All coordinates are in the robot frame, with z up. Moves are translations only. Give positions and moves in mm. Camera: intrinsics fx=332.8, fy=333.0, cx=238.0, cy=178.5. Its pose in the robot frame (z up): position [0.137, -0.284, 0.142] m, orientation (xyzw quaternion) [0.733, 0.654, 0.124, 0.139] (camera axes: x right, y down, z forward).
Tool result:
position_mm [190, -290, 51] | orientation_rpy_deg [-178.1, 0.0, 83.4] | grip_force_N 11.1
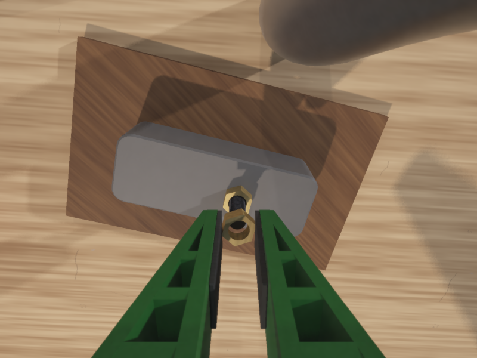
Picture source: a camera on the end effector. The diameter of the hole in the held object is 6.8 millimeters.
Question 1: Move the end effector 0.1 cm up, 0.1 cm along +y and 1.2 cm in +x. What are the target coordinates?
[202, -289, 52]
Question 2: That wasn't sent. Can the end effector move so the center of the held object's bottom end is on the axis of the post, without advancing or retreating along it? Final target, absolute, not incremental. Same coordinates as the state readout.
[190, -290, 51]
